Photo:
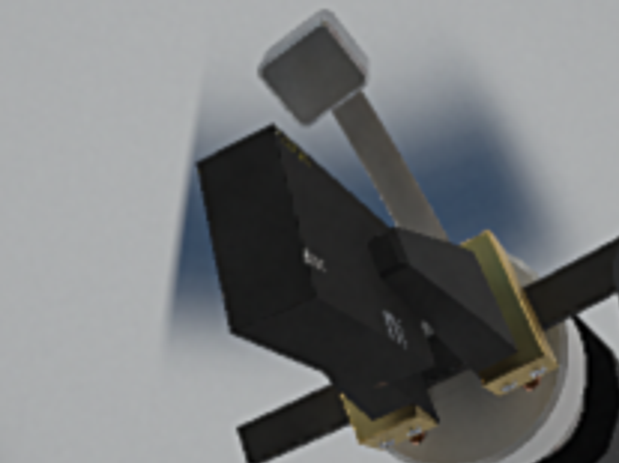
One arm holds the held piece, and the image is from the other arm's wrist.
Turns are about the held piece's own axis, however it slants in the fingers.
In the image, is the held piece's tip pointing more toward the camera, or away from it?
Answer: Toward
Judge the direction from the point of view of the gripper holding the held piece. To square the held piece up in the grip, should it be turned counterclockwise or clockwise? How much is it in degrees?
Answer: 5° clockwise
